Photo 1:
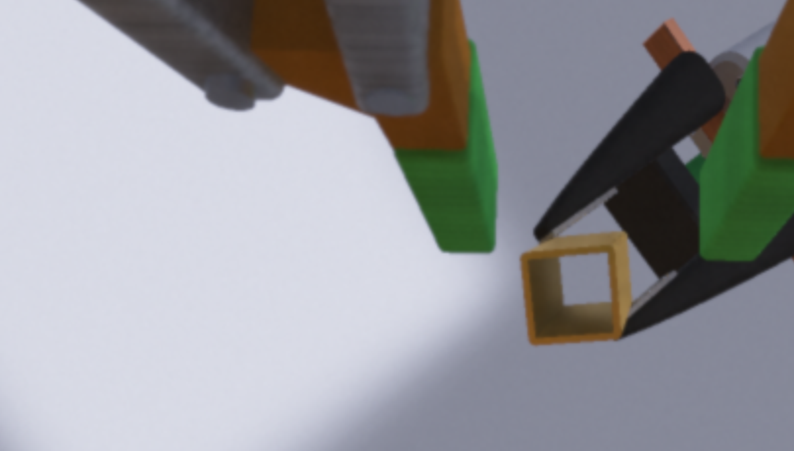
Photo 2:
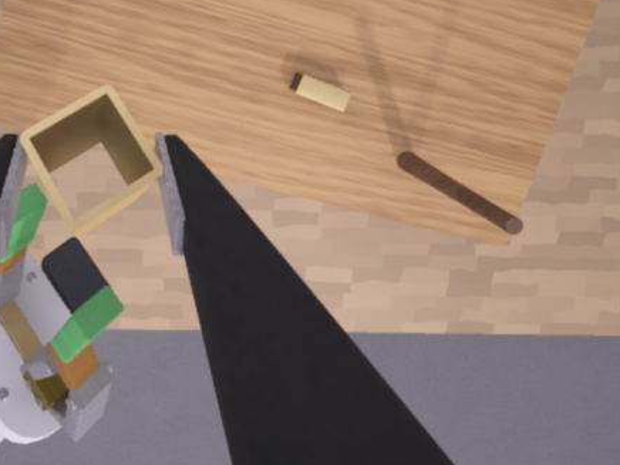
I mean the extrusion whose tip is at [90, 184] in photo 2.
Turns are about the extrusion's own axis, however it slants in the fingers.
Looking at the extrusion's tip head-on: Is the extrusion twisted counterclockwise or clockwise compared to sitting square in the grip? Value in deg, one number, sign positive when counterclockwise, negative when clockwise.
-32
